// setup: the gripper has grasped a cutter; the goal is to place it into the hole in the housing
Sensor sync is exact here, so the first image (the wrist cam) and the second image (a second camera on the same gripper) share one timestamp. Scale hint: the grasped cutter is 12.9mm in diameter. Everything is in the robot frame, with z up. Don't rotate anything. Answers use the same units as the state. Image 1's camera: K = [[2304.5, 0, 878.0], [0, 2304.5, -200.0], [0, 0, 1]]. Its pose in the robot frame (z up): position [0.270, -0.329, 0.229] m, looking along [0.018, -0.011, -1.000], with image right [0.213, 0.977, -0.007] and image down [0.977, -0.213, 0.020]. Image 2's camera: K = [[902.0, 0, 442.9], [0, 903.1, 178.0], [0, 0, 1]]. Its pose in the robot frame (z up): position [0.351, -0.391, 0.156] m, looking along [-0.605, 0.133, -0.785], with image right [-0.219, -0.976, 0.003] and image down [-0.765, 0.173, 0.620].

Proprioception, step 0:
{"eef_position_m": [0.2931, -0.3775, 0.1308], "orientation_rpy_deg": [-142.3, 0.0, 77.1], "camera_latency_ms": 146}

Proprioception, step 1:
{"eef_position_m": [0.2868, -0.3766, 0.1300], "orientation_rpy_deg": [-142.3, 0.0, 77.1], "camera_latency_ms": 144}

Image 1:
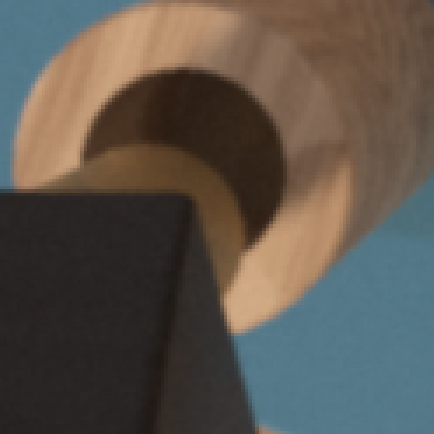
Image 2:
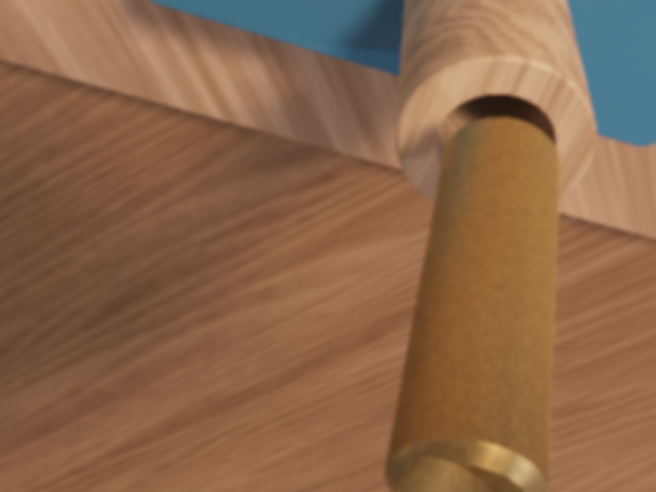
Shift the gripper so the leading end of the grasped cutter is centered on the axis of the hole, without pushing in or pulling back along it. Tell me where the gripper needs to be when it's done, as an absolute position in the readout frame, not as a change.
[0.2836, -0.3756, 0.1300]
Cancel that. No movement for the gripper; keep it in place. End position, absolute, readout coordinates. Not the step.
[0.2868, -0.3766, 0.1300]
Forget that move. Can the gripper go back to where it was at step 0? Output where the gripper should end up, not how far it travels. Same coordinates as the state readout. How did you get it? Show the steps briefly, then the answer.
Now at [0.2868, -0.3766, 0.1300]
Move by [0.0063, -0.0009, 0.0008]
x: 0.2868 + 0.0063 = 0.2931
y: -0.3766 - 0.0009 = -0.3775
z: 0.1300 + 0.0008 = 0.1308
Answer: [0.2931, -0.3775, 0.1308]
